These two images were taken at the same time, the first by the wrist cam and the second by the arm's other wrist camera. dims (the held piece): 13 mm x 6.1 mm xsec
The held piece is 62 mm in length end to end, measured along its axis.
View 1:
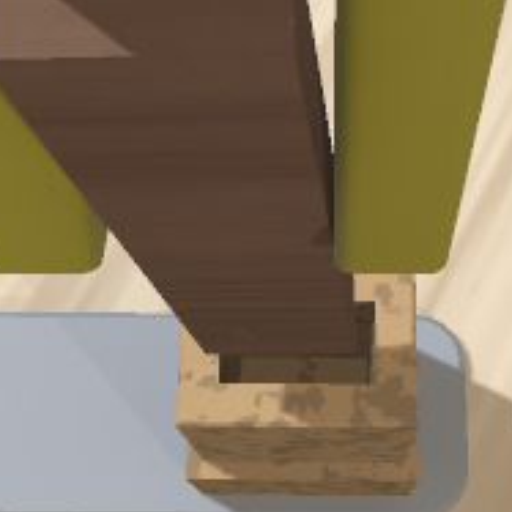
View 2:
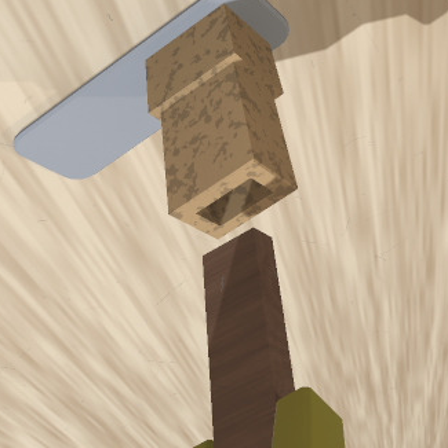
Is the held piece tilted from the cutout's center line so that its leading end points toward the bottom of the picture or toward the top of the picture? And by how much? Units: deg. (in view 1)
0°
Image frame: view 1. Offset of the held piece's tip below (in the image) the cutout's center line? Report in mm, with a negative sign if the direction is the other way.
0.0
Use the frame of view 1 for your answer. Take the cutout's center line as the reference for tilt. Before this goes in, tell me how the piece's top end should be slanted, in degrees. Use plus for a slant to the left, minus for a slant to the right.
-4°
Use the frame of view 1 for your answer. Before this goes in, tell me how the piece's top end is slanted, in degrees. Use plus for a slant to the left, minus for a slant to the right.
+4°
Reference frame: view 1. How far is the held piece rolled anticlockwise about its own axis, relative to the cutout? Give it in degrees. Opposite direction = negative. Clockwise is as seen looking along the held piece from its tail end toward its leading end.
0
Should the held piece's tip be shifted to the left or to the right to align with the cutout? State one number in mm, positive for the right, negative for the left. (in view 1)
1.3
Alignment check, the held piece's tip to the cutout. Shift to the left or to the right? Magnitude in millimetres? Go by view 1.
right, 1.3 mm
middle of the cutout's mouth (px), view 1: (298, 341)
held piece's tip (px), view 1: (281, 319)
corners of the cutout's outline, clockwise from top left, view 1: (221, 300), (375, 301), (376, 384), (218, 383)
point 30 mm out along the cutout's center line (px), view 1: (289, 259)
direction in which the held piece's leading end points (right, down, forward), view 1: [0.06, 0.37, 0.93]
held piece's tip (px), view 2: (237, 246)
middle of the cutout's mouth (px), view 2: (235, 202)
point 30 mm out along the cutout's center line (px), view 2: (258, 340)
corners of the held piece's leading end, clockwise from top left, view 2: (202, 255), (253, 227), (272, 237), (222, 265)
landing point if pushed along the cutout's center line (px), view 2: (230, 205)
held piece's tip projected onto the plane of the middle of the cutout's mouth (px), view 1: (284, 342)
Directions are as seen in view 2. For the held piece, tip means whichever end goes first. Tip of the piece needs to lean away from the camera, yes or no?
Yes
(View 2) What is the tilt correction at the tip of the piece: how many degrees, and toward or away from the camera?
2° away from the camera
